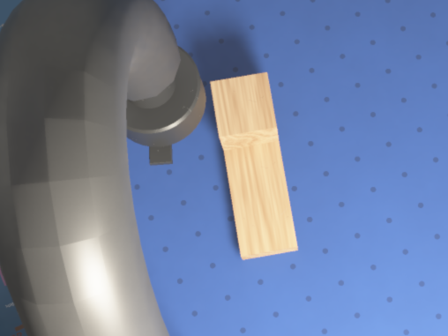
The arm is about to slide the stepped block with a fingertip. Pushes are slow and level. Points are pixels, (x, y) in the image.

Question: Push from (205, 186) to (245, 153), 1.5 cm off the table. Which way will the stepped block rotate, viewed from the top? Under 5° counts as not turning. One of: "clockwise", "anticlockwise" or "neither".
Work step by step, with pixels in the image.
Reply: In the image, it goes mostly right.
The center of mass is at (251, 146).
The push's line passes through the center of mass.
Pushing right, through the center of mass, slides it with almost no turn.
Answer: neither
